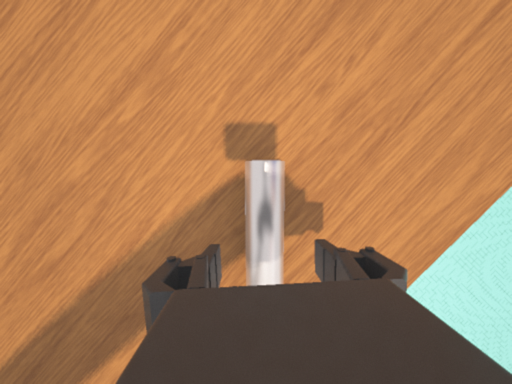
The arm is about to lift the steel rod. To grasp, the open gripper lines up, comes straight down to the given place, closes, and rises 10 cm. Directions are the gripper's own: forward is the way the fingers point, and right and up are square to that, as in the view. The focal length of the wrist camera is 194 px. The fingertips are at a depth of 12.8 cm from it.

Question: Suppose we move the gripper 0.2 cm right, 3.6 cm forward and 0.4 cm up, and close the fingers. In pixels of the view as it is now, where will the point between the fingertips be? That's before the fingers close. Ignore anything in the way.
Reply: [266, 234]

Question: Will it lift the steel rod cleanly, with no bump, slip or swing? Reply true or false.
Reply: false

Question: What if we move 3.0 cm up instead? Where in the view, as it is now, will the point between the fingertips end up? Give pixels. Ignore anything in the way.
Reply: [266, 213]

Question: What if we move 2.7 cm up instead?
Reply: [266, 217]
